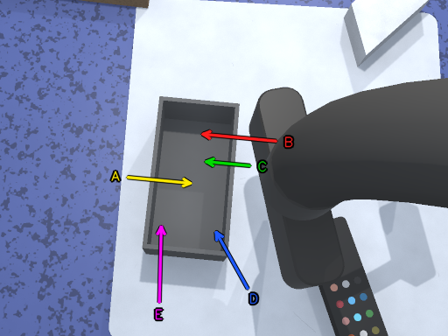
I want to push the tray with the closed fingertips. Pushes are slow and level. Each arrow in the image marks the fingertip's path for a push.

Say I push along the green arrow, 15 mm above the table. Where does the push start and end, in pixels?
From (249, 165) to (206, 161)

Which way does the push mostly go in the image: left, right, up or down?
left

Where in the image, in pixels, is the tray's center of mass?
(191, 181)

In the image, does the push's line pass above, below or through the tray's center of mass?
Above it

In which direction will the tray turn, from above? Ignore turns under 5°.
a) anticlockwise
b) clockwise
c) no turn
a
